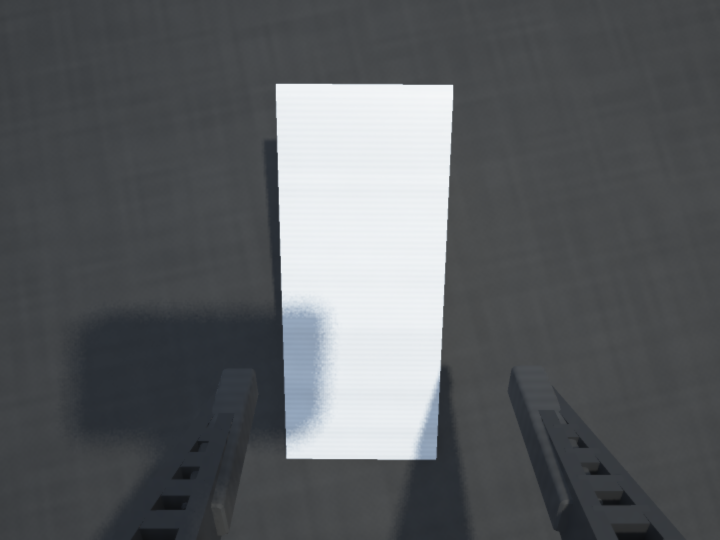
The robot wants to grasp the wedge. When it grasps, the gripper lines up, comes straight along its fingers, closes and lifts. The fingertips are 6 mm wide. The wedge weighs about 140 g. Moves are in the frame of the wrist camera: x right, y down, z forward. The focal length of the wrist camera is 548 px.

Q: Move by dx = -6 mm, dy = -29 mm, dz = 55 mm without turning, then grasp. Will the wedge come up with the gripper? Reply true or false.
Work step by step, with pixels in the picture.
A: Open fingertips: [270, 265] and [448, 263]
Their height above the table: 14 mm
Way in: clear.
The fingers overlap it by 18 mm from their tips.
Width at the pads: 51 mm
Once gripped, the pads press on it head-on.
Weight: about 140 g
Center of mass: [363, 241]
The pads can hold that.
Answer: true

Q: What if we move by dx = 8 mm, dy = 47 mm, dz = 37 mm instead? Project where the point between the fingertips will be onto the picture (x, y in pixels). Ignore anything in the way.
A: [403, 508]

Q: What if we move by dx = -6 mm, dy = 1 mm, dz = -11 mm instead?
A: [359, 393]
